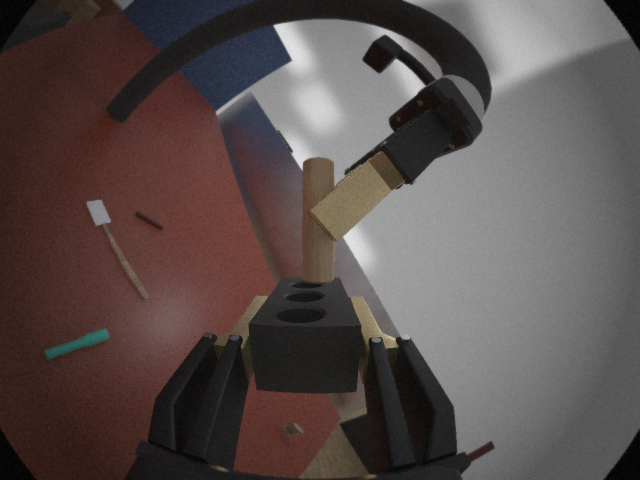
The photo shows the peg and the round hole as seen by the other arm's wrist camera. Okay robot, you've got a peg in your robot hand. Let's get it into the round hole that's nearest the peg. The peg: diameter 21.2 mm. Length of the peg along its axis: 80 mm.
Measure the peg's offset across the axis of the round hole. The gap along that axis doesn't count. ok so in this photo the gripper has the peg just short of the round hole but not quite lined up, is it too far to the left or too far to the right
too far to the right

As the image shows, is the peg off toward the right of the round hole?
Yes

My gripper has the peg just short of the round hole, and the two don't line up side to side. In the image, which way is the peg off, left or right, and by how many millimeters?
Right, 9.7 mm
